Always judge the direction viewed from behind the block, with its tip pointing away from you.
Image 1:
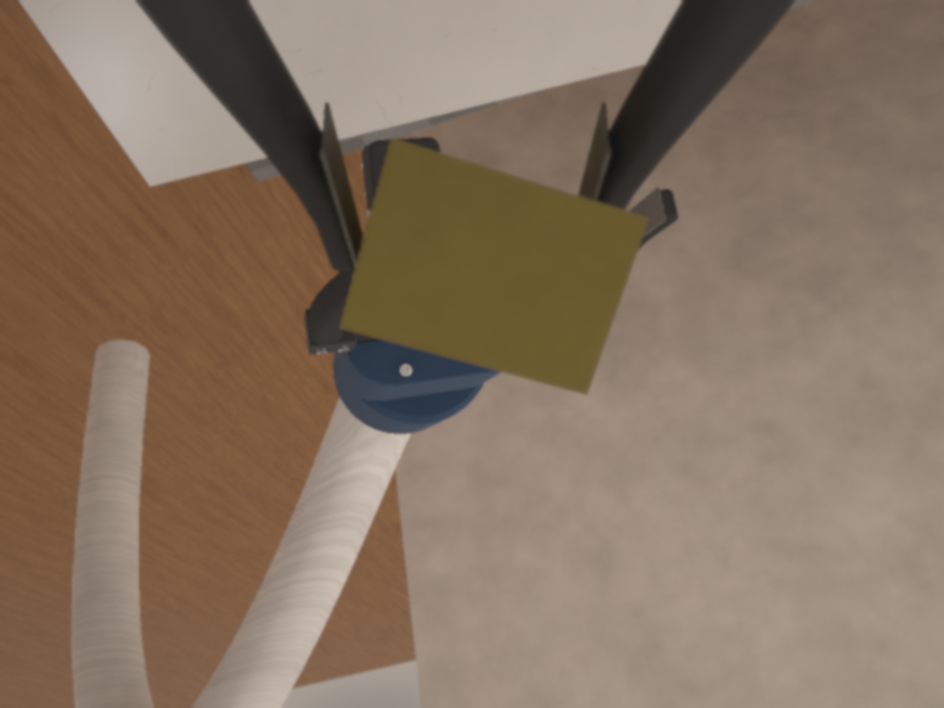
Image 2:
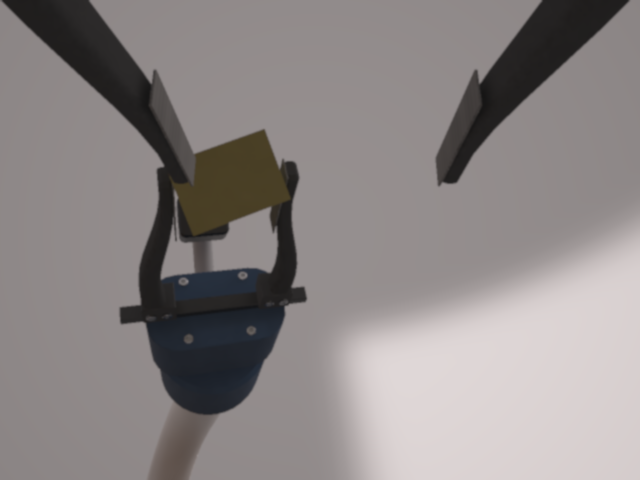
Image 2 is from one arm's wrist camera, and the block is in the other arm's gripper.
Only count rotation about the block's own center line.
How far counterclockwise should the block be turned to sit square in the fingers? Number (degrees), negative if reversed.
+17.0

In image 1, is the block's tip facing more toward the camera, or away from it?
away
